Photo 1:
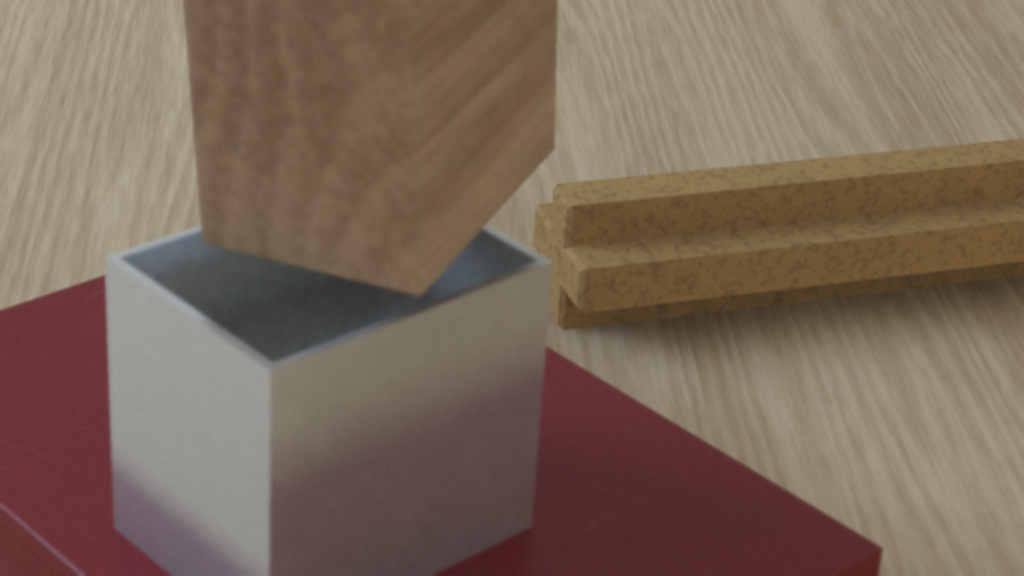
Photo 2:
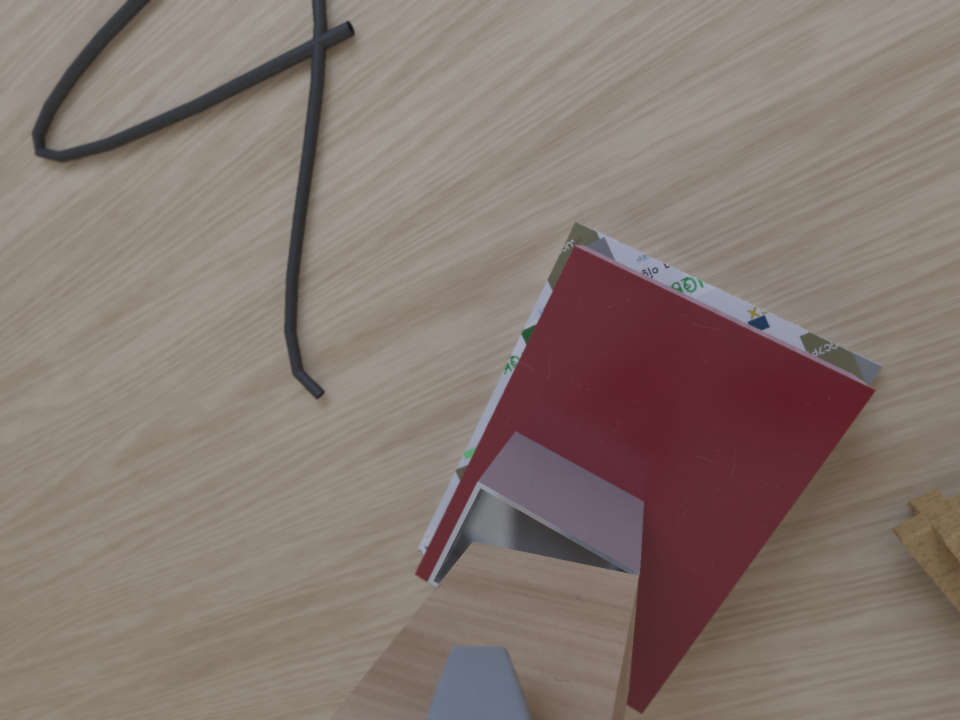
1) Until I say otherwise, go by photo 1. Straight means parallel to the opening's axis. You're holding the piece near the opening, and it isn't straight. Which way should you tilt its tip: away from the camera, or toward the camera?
toward
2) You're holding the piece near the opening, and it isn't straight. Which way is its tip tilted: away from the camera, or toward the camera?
away
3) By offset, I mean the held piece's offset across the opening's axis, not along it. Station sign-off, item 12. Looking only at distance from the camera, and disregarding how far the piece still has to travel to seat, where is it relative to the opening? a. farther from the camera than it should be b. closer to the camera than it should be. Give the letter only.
a
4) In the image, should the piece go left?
Yes
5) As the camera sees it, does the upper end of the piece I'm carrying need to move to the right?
Yes
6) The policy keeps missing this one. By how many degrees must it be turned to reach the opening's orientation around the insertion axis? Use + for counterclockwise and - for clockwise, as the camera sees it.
-24°
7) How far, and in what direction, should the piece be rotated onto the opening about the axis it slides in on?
24 degrees clockwise
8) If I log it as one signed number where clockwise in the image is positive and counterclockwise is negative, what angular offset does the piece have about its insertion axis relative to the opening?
-24°
